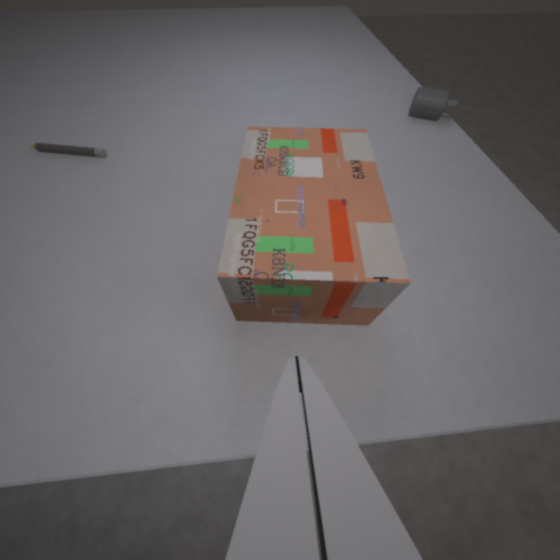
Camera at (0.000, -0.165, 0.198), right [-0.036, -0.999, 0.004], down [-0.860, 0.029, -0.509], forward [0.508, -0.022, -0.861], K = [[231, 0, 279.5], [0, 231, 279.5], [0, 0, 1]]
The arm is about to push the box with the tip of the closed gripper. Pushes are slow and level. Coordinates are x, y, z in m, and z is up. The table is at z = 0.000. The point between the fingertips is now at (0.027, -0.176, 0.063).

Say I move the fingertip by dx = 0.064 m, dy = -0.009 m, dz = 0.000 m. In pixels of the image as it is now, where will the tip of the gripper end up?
(302, 265)

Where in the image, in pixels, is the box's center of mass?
(304, 220)

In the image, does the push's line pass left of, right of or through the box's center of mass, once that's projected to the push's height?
Through it

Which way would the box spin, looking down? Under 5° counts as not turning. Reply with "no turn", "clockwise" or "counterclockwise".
no turn
